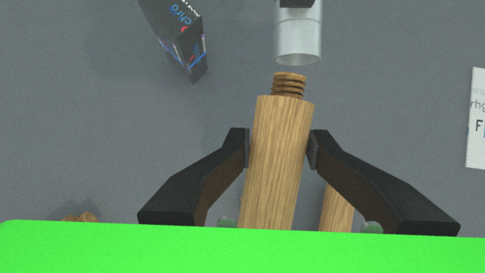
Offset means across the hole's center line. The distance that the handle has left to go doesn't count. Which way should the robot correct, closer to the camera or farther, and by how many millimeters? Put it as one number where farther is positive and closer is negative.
-11 mm
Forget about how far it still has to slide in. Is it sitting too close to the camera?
No
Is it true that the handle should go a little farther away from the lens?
No
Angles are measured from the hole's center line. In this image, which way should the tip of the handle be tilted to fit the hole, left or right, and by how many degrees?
Left, 8 degrees
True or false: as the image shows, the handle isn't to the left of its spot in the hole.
False
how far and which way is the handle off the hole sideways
3 mm left
